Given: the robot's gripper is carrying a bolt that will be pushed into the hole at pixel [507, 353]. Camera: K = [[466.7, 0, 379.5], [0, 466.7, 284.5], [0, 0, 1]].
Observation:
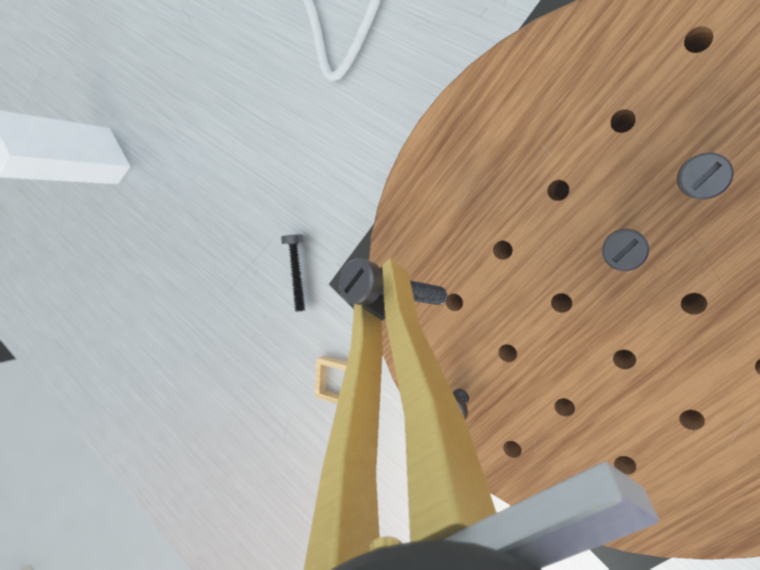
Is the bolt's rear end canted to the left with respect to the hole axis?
yes
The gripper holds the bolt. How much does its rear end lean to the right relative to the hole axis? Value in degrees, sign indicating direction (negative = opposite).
-15
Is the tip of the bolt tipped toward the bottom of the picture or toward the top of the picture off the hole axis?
down
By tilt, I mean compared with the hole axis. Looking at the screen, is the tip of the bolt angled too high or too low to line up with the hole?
Too low
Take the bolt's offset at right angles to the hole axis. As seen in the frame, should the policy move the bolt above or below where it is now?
Below
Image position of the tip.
(439, 295)
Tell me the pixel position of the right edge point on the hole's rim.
(517, 354)
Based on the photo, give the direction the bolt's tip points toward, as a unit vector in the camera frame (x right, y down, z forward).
[0.64, 0.11, 0.76]
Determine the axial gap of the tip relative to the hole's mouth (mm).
28.4
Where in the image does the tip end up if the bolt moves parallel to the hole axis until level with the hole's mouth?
(459, 283)
